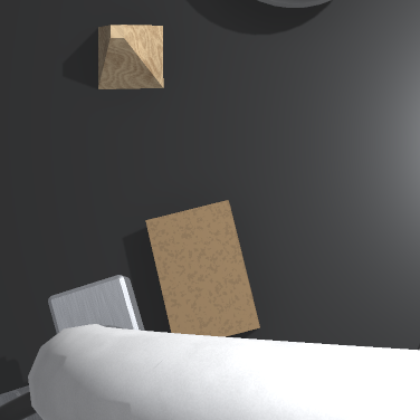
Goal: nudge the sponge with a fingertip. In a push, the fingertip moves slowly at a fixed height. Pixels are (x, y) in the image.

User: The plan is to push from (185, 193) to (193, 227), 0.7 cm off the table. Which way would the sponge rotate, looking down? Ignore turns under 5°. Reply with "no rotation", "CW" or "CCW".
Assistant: no rotation

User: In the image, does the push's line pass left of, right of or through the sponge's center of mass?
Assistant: Through it

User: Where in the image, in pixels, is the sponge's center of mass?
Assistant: (203, 274)

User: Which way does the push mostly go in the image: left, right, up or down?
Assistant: down
